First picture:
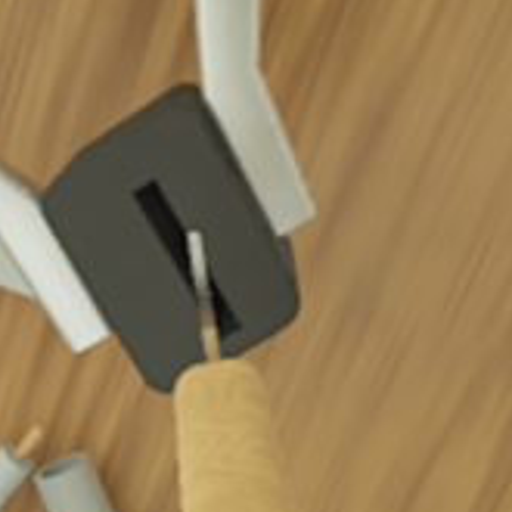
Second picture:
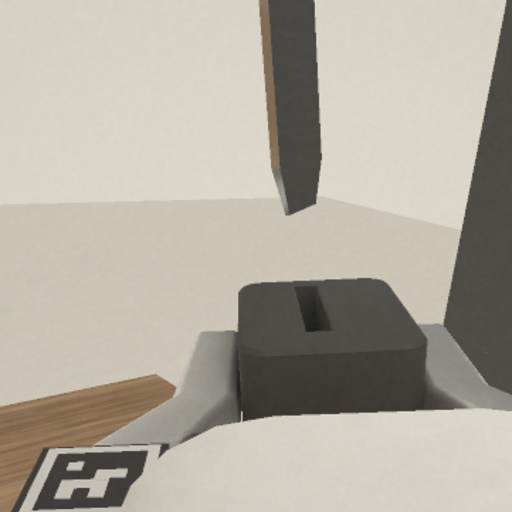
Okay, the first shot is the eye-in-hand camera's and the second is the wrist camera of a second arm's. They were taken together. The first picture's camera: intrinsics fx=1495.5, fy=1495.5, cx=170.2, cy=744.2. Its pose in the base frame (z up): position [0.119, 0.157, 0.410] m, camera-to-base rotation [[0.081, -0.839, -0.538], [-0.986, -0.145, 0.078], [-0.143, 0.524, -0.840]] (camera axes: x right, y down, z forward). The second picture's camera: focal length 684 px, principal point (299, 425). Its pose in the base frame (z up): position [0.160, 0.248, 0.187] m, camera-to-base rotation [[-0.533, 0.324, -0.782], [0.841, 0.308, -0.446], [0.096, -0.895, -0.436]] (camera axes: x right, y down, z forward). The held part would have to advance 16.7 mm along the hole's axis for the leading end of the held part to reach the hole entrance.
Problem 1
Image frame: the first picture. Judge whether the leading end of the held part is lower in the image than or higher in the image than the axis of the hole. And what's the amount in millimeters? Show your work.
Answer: Tip at (206, 304), hole at (188, 262)
Gap along the axis ≈ 16.7 mm
Pushed straight in, it lands at (208, 284)
Its miss has a component of 21.7 px toward the bottom of the picture
Scale that way ≈ 6.0 px/mm
Offset = 21.7 / 6.0 = 3.6 mm
So: 3.6 mm lower

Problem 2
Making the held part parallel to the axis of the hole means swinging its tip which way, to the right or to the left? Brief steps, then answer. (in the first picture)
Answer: Tip at (206, 304)
50 mm back along its center line: (220, 394)
If it were straight, that would be at (196, 381)
The difference has a component of 23.8 px to the right
At about 7.5 px/mm, that's 23.8 / 7.5 = 3.2 mm
Its tail end leans asin(3.2 / 50) = 4° that way, so its tip points to the left
So: Right

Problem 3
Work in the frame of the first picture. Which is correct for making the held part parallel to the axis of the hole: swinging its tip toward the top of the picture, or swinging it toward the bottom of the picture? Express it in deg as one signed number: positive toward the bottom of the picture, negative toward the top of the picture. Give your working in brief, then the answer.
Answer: Tip at (206, 304)
50 mm back along its center line: (220, 394)
If it were straight, that would be at (196, 381)
The difference has a component of 13.4 px toward the bottom of the picture
At about 7.47 px/mm, that's 13.4 / 7.47 = 1.8 mm
Its tail end leans asin(1.8 / 50) = 2° that way, so its tip points toward the top of the picture
So: +2

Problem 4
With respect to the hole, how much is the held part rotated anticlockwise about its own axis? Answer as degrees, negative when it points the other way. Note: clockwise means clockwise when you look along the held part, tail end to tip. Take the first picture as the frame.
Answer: -21

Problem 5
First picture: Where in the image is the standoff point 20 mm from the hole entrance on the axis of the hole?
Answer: (183, 285)

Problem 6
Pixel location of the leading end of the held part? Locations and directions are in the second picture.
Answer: (301, 209)

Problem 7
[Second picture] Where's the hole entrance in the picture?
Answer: (311, 305)

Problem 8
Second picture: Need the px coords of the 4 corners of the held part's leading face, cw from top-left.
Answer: (285, 215), (312, 204), (315, 204), (289, 215)

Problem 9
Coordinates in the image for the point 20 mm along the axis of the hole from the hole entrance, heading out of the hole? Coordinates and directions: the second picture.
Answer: (309, 194)

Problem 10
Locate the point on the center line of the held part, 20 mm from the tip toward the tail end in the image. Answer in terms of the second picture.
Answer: (294, 88)

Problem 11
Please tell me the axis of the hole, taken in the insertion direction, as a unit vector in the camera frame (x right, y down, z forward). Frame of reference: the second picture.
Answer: [0.02, 0.89, 0.45]

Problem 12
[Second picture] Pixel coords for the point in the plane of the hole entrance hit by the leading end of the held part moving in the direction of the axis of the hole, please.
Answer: (303, 298)
